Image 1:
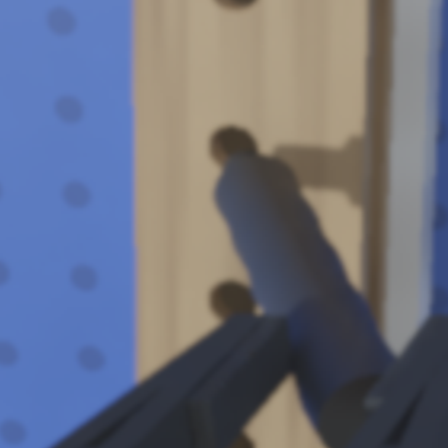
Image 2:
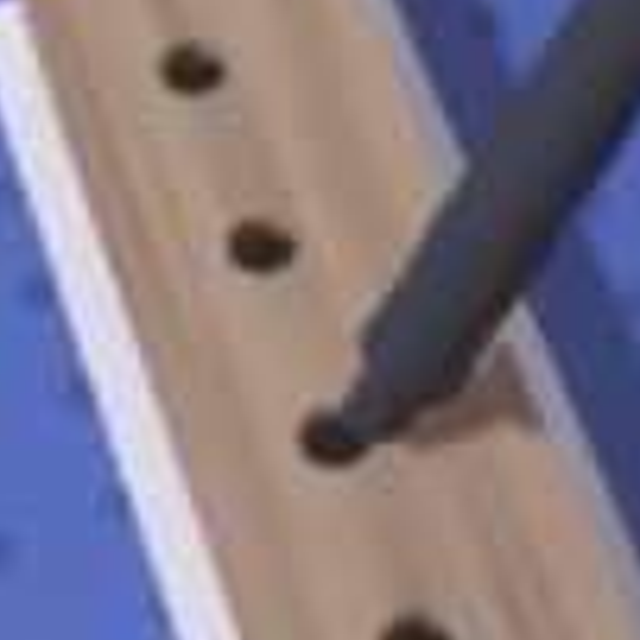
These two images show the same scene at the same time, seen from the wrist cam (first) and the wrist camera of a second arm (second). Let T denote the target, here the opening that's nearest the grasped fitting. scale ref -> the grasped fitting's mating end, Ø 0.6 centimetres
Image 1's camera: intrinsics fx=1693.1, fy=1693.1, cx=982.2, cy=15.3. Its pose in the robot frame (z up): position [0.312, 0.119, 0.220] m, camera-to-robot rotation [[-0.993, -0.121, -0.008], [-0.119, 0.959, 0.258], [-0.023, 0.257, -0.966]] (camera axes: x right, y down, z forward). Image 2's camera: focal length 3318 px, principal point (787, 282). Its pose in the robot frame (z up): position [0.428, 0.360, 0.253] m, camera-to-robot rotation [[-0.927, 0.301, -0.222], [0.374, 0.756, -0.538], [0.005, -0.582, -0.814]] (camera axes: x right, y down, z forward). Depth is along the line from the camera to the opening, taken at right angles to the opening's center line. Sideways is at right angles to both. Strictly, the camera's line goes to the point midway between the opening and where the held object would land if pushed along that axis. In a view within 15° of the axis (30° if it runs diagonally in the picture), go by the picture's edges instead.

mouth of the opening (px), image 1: (233, 148)
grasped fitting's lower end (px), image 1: (246, 171)
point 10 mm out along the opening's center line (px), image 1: (197, 175)
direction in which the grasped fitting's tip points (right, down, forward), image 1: [-0.52, -0.26, 0.82]
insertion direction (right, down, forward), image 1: [0.02, -0.26, 0.97]
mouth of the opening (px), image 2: (336, 435)
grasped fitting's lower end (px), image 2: (373, 418)
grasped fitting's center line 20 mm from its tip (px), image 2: (477, 258)
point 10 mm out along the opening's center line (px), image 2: (324, 369)
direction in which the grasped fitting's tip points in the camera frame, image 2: [-0.49, 0.67, 0.55]
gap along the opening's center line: 3.2 mm
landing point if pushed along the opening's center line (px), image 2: (376, 438)
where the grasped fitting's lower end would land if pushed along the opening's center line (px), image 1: (257, 163)
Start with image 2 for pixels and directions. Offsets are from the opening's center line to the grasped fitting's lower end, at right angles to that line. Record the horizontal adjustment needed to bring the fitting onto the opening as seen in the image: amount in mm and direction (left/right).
3.3 mm left
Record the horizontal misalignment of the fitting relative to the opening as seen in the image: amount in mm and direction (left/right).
3.3 mm right
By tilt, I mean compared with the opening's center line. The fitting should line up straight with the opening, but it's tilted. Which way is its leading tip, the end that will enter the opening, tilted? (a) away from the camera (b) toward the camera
b
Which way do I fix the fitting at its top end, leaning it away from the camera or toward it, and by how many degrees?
Toward the camera, 7°
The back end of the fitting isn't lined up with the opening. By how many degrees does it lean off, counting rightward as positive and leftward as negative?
+32°
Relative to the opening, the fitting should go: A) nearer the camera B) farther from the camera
B
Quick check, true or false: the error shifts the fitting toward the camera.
True
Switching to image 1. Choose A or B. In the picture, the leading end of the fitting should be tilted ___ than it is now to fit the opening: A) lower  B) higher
A
